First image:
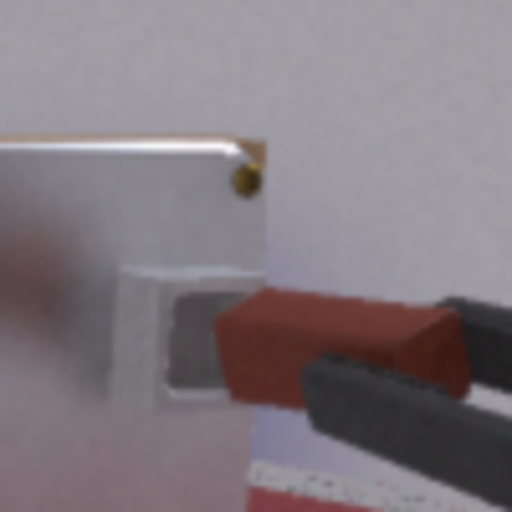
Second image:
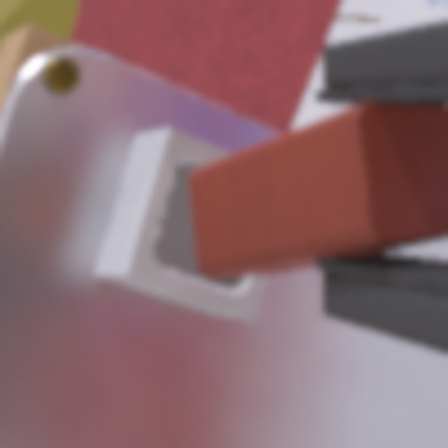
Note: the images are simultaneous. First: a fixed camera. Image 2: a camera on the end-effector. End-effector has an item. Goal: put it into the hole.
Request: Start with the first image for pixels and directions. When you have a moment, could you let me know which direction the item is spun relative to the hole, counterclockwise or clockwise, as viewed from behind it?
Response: Counterclockwise

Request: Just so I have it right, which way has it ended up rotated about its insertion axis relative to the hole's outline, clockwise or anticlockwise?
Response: Anticlockwise

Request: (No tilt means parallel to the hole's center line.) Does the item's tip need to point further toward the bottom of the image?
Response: No

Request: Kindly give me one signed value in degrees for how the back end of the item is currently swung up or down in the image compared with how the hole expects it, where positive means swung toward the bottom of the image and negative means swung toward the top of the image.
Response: -4°

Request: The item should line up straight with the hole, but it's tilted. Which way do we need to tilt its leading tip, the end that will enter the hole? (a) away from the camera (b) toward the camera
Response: a

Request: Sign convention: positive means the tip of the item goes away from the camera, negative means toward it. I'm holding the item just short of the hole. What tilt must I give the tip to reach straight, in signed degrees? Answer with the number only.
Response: 6
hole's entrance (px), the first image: [209, 344]
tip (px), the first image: [250, 344]
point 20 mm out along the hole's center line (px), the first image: [298, 365]
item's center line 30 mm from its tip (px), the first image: [409, 365]
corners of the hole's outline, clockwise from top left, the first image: [175, 297], [250, 295], [243, 389], [168, 394]
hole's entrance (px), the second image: [213, 226]
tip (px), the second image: [240, 221]
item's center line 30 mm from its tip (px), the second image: [388, 178]
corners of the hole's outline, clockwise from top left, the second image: [182, 156], [272, 192], [244, 294], [152, 261]
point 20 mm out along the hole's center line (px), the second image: [298, 223]
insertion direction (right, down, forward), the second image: [-0.59, 0.08, 0.80]
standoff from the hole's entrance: 9.2 mm
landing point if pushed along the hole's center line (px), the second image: [204, 222]
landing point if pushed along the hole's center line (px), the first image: [210, 334]

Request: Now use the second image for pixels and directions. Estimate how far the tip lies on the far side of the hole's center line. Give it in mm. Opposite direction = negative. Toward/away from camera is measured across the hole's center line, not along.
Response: -1.4
